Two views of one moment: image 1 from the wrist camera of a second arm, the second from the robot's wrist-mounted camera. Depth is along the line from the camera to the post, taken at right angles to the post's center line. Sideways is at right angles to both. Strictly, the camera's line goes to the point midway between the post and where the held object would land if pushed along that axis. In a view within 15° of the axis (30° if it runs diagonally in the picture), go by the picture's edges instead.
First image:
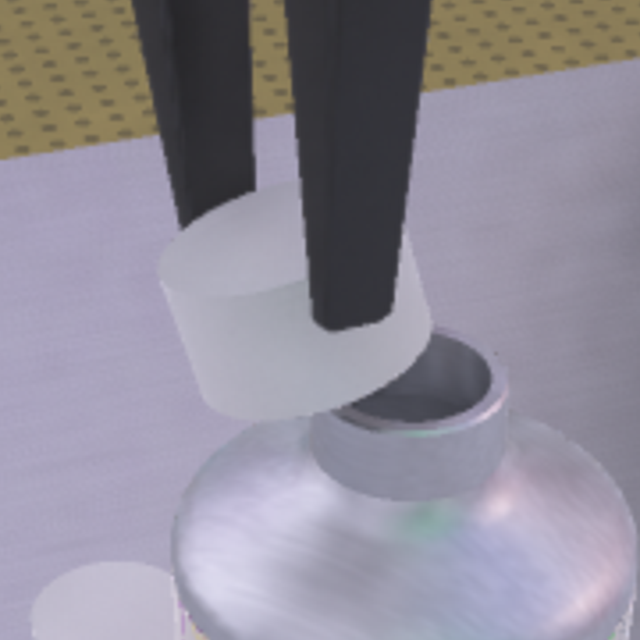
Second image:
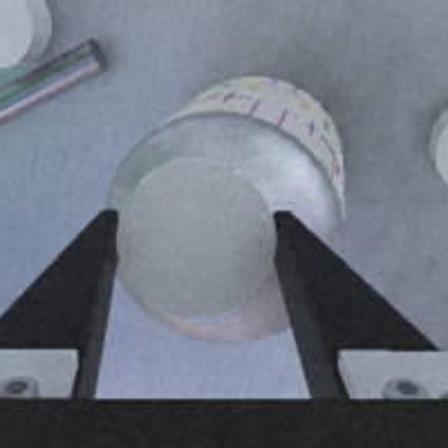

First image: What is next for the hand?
Swing the gripped component's rear end 16.3 degrees right and 5.3 degrees closer to the camera, pivoting on its leading end. Shift the gripped component 10.9 mm right and 6.7 mm farther from the camera. Then slide it straight on.
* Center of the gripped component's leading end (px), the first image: [316, 356]
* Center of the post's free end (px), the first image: [410, 375]
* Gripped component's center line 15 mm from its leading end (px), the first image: [277, 235]
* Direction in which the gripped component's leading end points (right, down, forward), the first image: [0.27, 0.75, 0.60]
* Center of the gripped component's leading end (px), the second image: [194, 228]
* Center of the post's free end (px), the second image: [199, 275]
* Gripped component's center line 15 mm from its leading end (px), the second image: [196, 241]
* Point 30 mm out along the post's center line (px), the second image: [164, 345]
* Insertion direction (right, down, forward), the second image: [0.21, -0.38, 0.90]
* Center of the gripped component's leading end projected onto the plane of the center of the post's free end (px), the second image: [200, 217]
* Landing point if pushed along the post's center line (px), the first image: [316, 406]
